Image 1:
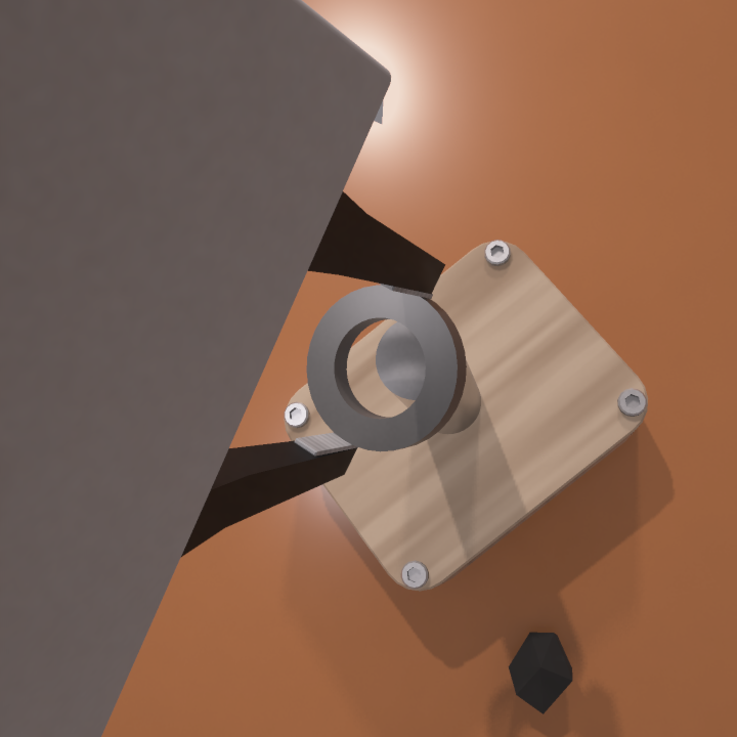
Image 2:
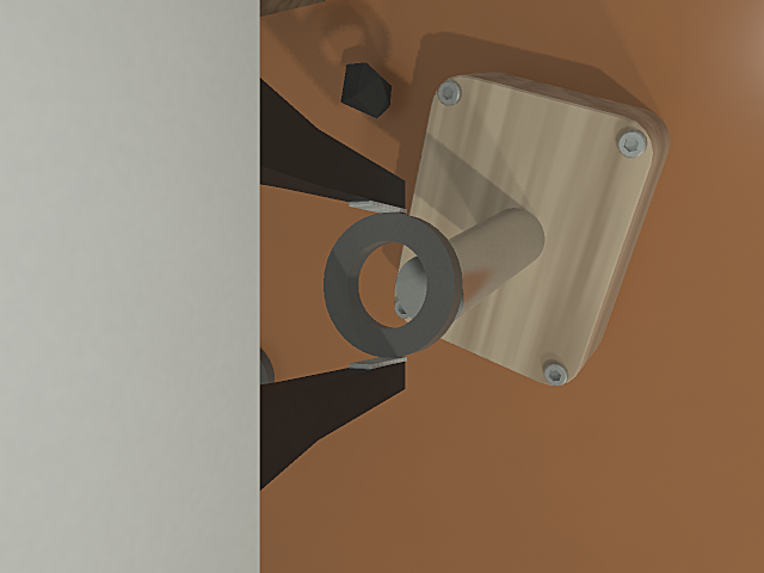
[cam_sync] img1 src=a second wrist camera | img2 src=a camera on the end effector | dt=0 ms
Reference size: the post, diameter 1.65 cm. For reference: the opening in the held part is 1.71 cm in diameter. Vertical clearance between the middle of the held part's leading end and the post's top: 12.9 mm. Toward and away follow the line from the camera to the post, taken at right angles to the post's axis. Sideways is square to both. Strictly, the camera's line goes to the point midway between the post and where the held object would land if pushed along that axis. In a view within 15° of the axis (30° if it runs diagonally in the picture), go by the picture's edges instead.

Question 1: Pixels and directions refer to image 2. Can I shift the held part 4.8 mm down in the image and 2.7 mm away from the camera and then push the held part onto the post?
No. Tilt the held part's back end 12° down in the image and 14° away from the camera, pivoting on its leading end. Then make that move, and guide it straight on.
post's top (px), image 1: [418, 357]
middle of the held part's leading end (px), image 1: [390, 368]
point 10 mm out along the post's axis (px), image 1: [409, 345]
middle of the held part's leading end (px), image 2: [396, 285]
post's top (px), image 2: [429, 292]
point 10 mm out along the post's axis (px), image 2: [406, 306]
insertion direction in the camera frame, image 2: [0.52, -0.29, 0.81]
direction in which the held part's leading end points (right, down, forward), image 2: [0.44, 0.00, 0.90]
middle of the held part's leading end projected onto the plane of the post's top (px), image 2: [426, 267]
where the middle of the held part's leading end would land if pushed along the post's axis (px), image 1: [402, 382]

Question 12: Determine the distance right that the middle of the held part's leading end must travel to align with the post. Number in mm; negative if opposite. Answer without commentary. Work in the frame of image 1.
3.0

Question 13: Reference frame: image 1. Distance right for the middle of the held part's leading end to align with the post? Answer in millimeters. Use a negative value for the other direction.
3.0

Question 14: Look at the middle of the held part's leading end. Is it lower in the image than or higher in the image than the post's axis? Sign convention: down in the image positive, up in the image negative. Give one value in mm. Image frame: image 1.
4.6

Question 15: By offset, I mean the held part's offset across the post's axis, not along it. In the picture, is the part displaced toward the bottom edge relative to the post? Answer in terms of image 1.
Yes
